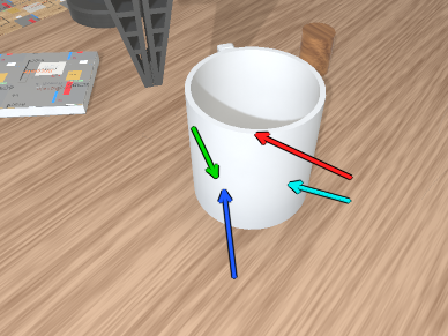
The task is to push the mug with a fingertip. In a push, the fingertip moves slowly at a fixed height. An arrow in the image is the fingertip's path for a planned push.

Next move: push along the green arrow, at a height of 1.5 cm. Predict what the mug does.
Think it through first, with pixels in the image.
The push goes from [193, 128] to [216, 176].
In the image, it goes mostly down.
The center of mass is at [250, 140]. Projected to the push's height, it's at [249, 162].
The push's line passes left of the center of mass.
Pushing down, left of the center of mass, turns it counterclockwise.
Answer: It slides, and turns counterclockwise by about 20° (seen from above).
